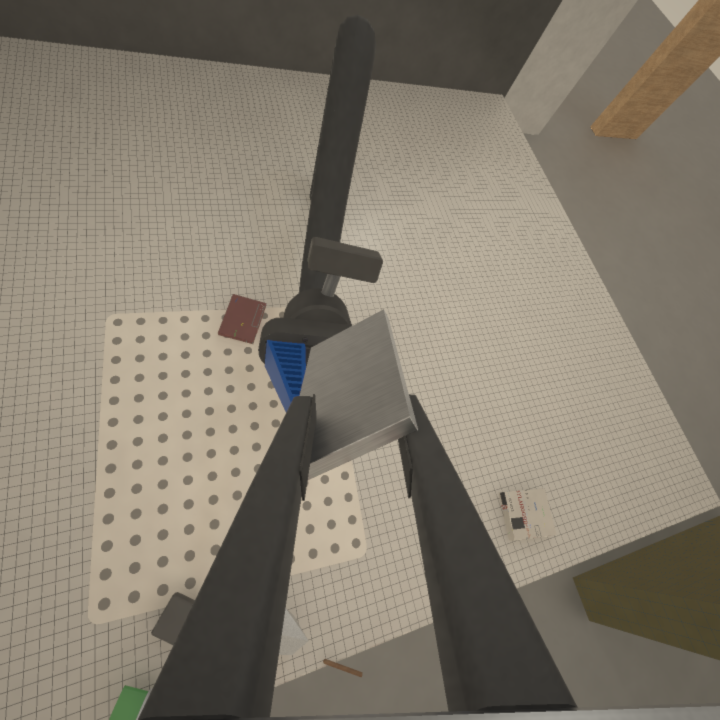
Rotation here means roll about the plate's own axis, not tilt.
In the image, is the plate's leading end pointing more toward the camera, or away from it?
away
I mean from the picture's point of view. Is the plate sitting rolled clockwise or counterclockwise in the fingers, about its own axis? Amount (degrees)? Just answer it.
29° counterclockwise
